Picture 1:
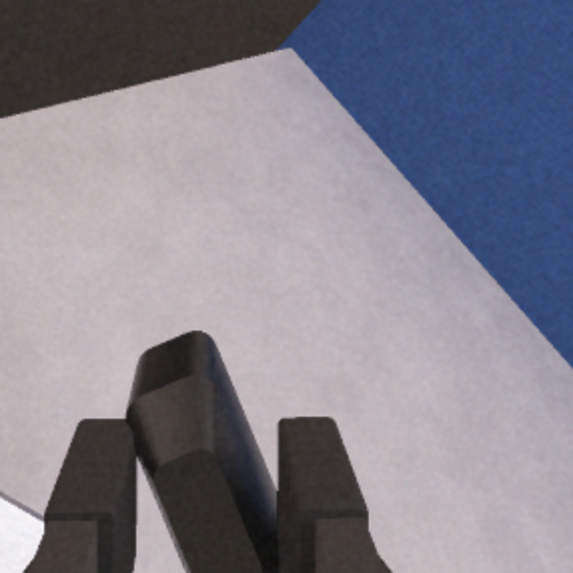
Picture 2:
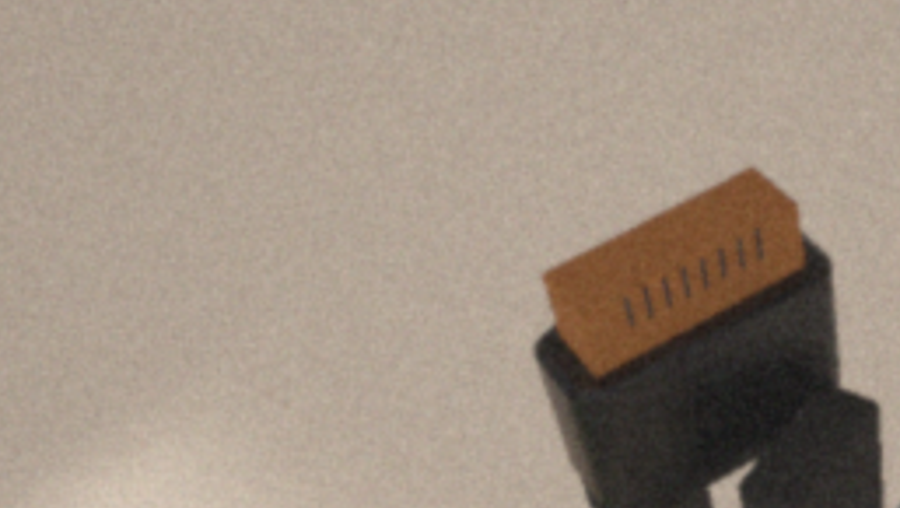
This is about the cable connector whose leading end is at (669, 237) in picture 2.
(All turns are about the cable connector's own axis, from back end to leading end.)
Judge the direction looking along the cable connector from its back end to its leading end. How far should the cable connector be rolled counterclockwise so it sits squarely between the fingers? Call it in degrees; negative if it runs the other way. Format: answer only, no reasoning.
-23

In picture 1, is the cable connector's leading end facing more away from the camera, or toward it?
away

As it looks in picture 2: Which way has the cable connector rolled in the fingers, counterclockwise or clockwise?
clockwise

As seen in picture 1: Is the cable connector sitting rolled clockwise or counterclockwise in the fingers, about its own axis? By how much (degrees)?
counterclockwise, 23°

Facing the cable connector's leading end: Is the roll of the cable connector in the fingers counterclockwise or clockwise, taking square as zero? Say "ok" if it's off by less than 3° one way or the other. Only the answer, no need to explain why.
clockwise
